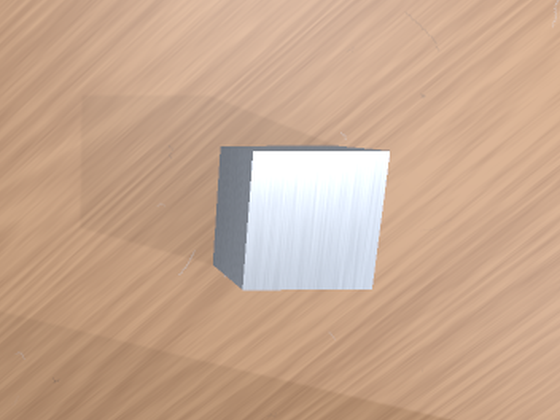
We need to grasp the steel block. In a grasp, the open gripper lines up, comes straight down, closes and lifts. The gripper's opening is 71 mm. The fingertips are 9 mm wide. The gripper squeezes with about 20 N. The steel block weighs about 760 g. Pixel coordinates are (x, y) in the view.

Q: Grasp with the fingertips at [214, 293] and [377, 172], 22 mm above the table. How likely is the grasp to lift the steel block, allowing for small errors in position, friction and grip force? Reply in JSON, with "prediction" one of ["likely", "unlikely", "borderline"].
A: {"prediction": "borderline"}
